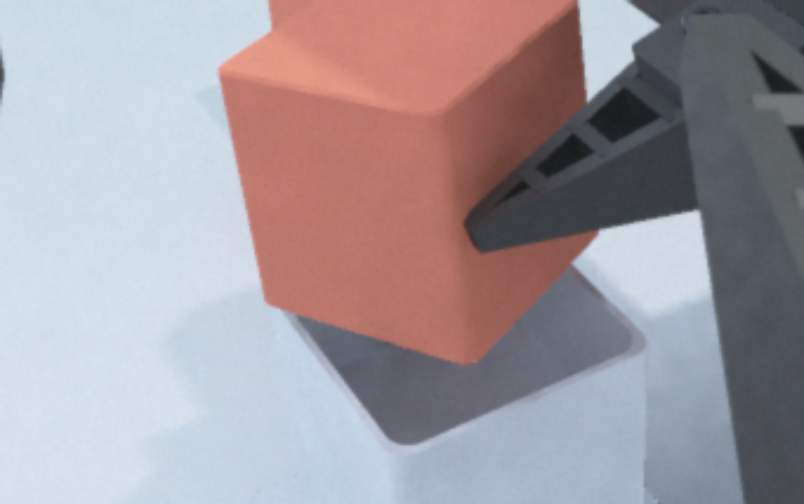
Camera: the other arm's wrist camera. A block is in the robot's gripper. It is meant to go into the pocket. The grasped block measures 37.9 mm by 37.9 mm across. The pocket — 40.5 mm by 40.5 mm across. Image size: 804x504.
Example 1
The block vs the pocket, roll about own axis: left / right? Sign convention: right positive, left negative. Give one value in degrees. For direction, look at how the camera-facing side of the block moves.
+28

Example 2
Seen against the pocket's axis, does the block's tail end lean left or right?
Left

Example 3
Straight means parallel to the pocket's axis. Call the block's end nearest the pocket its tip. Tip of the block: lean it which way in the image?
Left

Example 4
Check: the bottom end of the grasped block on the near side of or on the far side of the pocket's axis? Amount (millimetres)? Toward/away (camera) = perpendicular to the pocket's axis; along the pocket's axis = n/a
Far side, 4.7 mm

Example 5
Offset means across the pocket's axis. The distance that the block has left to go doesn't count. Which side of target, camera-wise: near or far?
Far.

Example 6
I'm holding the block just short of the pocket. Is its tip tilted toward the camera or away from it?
Toward the camera.

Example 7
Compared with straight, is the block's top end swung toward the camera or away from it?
The top end is swung away from the camera.

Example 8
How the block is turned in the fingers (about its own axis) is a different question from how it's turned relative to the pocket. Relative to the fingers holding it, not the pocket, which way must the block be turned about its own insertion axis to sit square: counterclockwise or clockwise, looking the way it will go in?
Clockwise

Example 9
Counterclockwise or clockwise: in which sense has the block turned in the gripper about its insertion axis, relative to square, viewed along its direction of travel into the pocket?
Counterclockwise
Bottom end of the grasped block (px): [433, 268]
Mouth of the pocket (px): [452, 315]
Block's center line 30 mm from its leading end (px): [407, 92]
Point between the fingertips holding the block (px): [377, 140]
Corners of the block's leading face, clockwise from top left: [263, 303], [401, 186], [600, 232], [471, 367]
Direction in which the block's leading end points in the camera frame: [0.15, 0.88, 0.46]
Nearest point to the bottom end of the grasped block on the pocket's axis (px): [450, 287]
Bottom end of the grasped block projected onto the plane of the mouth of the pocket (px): [435, 295]
